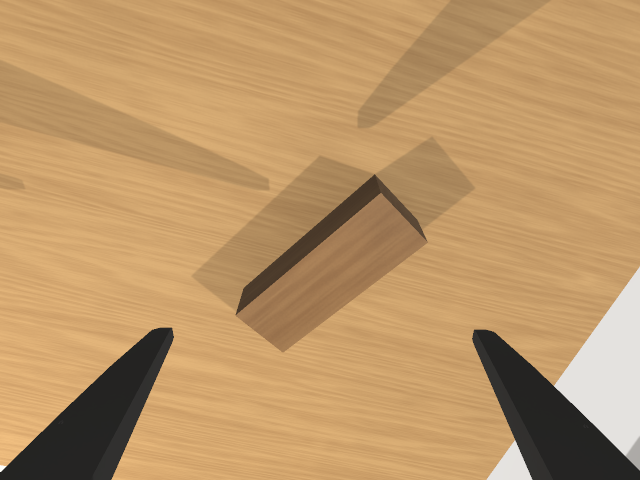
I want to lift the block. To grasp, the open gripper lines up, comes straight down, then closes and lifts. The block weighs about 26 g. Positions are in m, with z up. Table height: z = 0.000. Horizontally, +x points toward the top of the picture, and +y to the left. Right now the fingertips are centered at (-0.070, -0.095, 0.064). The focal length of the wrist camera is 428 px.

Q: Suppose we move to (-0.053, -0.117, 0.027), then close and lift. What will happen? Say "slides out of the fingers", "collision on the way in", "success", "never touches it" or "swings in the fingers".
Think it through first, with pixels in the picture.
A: Open fingertips: (260, 228) and (511, 229)
Their height above the table: 0.027 m
Way in: clear.
Between the pads: nothing. They close 0.007 m short of it.
Answer: never touches it

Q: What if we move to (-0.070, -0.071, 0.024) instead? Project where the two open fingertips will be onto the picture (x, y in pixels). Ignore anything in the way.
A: (142, 263) and (375, 264)

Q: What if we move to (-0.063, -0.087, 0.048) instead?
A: (160, 285) and (435, 286)

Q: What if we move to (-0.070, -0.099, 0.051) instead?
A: (198, 306) and (473, 308)

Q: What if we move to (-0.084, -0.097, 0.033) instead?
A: (211, 307) and (447, 309)

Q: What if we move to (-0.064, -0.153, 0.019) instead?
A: (361, 244) and (593, 245)
